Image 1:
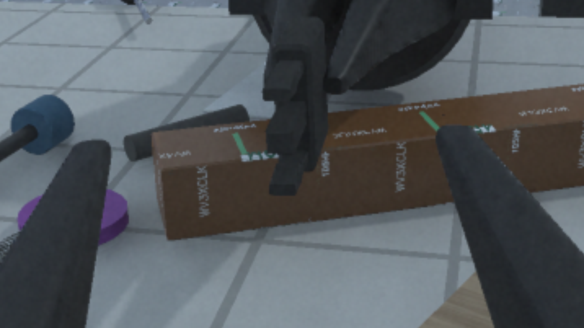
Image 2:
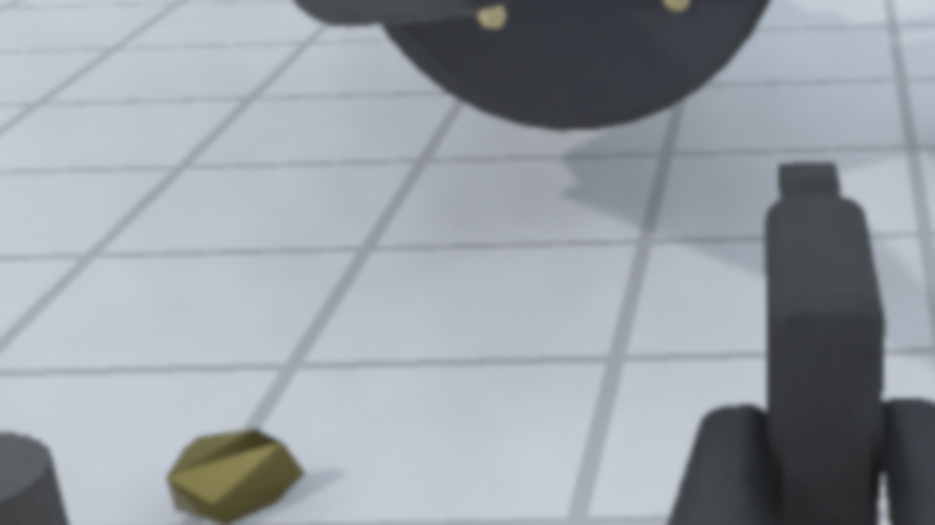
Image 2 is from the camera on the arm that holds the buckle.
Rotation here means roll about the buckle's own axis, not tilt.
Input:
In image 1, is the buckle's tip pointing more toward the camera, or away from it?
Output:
toward
